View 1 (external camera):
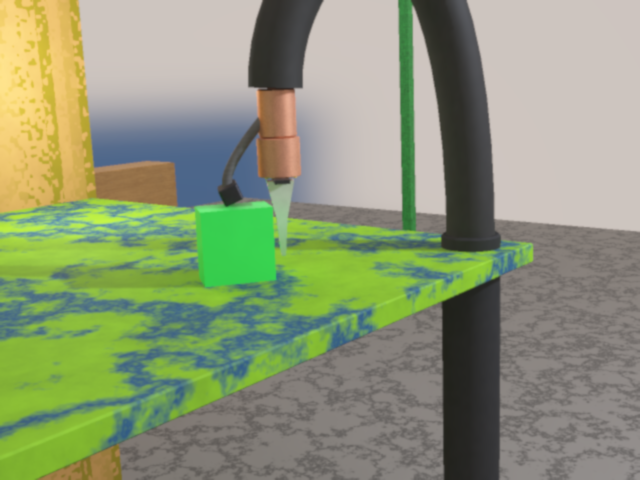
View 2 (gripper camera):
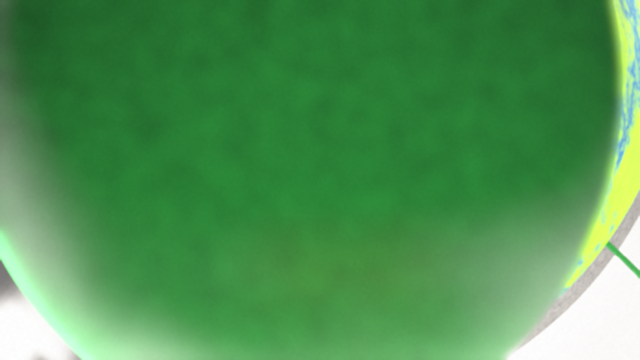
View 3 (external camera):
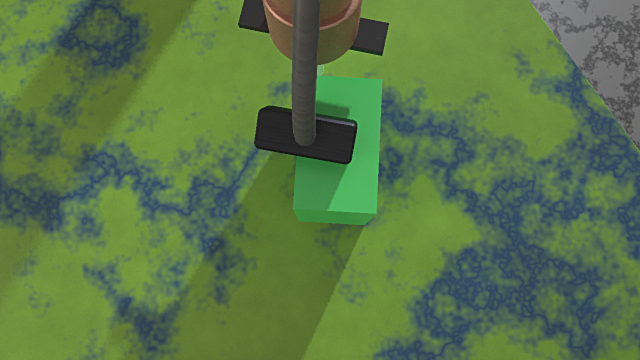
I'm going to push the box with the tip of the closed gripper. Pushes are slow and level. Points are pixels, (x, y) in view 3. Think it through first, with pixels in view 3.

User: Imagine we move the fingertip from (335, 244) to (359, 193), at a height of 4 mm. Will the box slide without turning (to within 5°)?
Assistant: Center of mass: (336, 157)
Looking along the push, its line passes 29 mm right of the center of mass.
Pushing on the right turns it counterclockwise.
Answer: No
